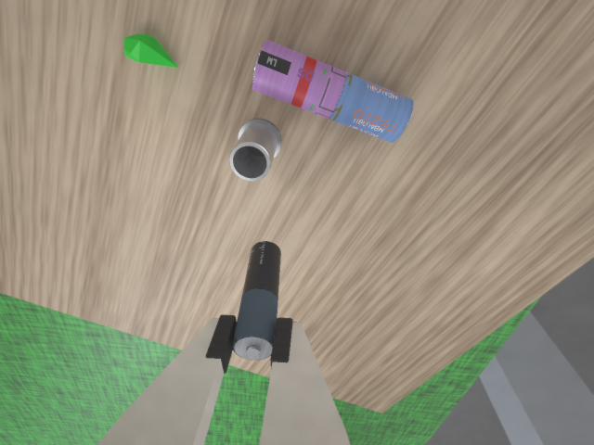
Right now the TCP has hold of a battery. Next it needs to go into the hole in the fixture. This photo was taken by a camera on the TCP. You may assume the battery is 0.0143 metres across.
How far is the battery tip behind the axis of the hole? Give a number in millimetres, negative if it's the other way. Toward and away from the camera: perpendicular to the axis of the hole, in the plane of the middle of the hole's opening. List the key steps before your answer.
Leading end at (266, 252), hole at (249, 162)
Gap along the axis ≈ 15.9 mm
Pushed straight in, it lands at (270, 233)
Its miss has a component of 61.5 px away from the viewer
Scale that way ≈ 1.81 px/mm
Offset = 61.5 / 1.81 = 34.0 mm
Answer: +34.0
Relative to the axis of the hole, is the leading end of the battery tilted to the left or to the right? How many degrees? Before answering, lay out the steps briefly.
Leading end at (266, 252)
50 mm back along its center line: (253, 348)
If it were straight, that would be at (246, 346)
The difference has a component of 7.4 px to the right
At about 2.99 px/mm, that's 7.4 / 2.99 = 2.5 mm
Its back end leans asin(2.5 / 50) = 3° that way, so its leading end points to the left
Answer: 3° left
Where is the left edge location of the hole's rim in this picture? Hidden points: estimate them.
(233, 157)
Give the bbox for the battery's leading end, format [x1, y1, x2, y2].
[250, 240, 281, 263]
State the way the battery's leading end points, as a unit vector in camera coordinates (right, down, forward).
[0.00, -0.56, 0.83]
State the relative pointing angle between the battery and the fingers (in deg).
5
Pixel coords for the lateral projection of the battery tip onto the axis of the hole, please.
(243, 177)
